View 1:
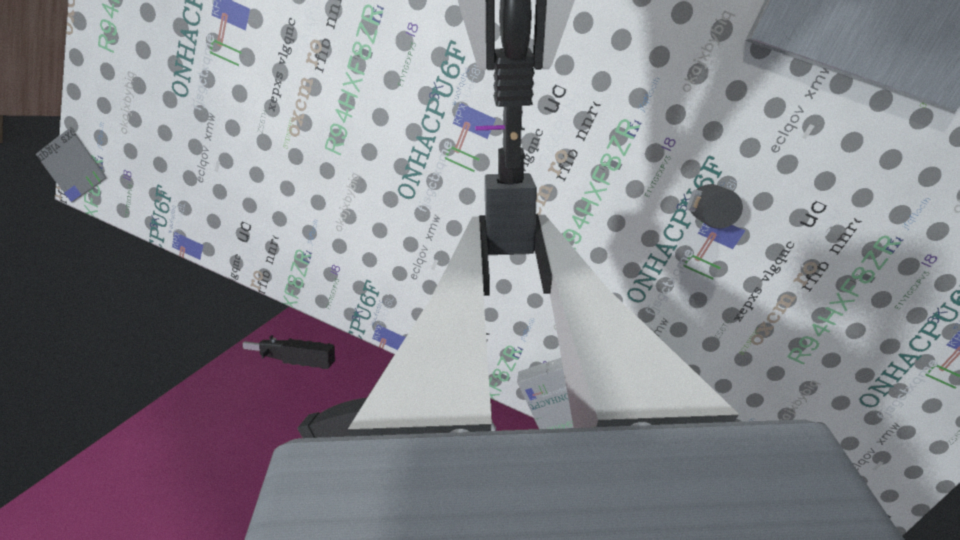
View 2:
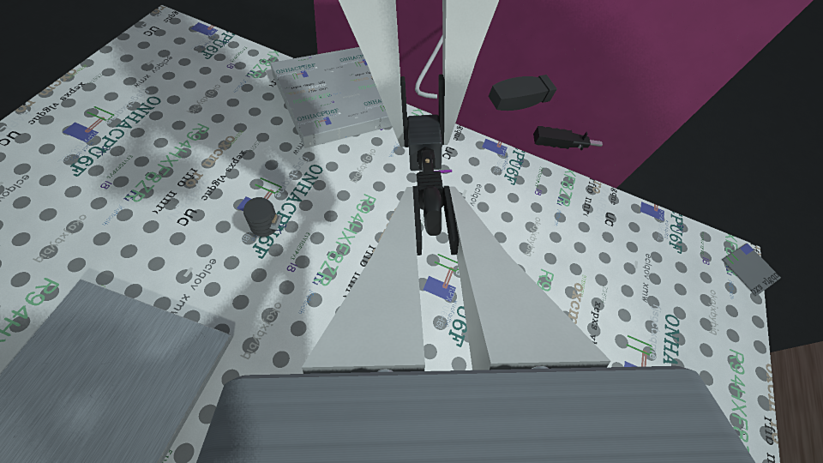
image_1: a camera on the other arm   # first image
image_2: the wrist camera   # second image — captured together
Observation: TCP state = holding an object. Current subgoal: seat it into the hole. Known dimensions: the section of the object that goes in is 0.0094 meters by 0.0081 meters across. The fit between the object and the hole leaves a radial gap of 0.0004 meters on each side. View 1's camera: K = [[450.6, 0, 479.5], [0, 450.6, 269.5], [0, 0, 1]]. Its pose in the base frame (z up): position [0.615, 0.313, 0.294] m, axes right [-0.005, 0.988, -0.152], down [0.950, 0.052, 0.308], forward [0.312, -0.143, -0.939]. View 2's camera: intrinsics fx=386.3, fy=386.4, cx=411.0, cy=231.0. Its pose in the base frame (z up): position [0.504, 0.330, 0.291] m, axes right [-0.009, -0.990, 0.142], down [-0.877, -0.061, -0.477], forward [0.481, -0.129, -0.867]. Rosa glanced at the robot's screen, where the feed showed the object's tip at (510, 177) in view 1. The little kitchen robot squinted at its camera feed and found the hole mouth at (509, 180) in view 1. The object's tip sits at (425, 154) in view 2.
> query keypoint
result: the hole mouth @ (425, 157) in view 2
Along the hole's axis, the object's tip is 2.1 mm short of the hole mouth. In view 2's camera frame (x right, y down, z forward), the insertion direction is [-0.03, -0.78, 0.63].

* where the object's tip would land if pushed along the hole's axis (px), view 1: (510, 184)
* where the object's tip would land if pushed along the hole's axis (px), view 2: (425, 151)

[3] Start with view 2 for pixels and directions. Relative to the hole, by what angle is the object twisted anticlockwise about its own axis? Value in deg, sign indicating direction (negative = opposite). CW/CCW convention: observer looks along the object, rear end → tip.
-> 1
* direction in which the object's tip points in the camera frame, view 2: [-0.03, -0.65, 0.76]

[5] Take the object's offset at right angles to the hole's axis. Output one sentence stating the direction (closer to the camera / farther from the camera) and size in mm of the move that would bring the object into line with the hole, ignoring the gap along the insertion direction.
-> Move it 4.0 mm farther from the camera.

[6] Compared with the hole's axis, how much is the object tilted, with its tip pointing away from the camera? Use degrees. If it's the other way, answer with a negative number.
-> 11

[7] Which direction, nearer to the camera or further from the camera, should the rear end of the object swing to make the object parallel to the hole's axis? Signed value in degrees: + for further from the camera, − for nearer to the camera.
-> 11
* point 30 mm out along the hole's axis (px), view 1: (510, 87)
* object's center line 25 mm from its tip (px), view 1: (512, 102)
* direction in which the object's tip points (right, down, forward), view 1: [0.02, 0.78, 0.63]

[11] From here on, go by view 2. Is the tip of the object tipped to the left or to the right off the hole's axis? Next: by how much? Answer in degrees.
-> 1° left

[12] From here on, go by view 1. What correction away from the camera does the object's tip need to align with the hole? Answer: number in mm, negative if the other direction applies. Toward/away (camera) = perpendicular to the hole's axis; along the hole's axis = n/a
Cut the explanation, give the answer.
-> 4.0
